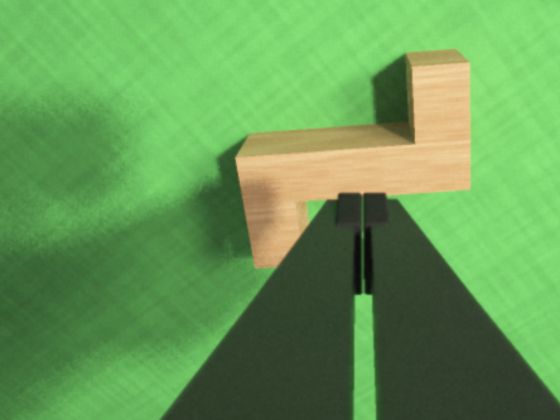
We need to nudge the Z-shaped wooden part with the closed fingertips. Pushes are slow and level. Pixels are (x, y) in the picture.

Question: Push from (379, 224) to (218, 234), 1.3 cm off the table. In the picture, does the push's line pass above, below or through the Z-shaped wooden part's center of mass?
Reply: Below it

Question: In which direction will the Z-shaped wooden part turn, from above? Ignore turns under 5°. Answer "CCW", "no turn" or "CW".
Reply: CW
